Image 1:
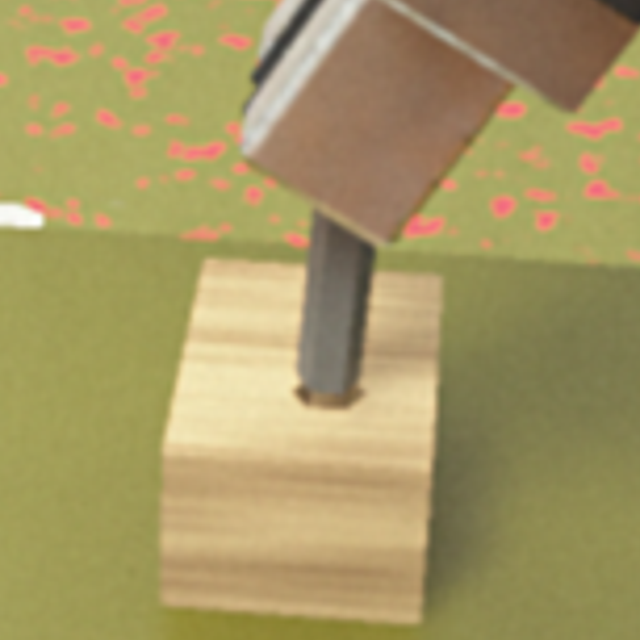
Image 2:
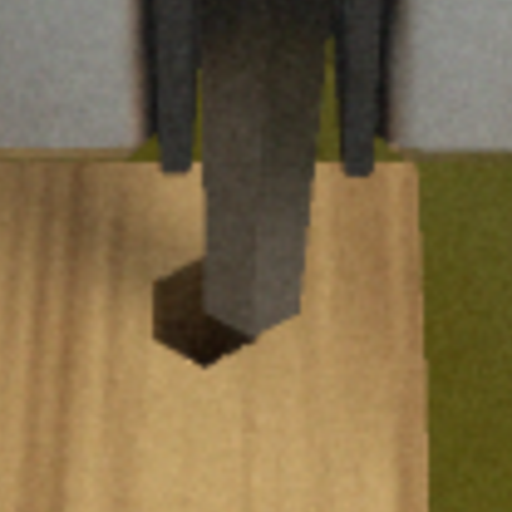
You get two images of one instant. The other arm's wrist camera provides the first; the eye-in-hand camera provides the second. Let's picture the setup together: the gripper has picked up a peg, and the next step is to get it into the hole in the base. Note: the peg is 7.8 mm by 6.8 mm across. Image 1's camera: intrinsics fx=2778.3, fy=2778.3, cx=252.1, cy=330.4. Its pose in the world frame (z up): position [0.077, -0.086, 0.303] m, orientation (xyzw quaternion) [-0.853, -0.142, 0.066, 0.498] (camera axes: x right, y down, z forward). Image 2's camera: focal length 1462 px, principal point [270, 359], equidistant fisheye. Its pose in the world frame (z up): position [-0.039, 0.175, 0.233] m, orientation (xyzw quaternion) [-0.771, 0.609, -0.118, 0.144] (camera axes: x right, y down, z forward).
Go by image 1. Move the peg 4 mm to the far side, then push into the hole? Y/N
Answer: No. Swing the peg's top 3 degrees left, pivoting on its leading end. Then make that move, and guide it straight in.
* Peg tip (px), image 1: [327, 378]
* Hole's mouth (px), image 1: [328, 391]
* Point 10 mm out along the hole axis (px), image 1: [331, 318]
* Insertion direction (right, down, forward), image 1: [-0.03, 0.87, 0.50]
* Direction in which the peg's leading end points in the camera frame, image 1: [-0.09, 0.85, 0.52]
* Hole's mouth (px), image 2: [205, 310]
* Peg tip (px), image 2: [252, 290]
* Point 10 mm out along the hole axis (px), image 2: [200, 252]
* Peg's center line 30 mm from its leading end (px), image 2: [263, 38]
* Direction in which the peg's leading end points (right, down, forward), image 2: [-0.03, 0.42, 0.91]
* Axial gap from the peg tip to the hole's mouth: 4 mm
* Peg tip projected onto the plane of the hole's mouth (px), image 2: [252, 311]
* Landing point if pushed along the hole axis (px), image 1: [325, 406]
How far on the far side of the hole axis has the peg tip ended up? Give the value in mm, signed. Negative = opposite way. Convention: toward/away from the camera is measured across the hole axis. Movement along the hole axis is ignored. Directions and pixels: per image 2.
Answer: 0
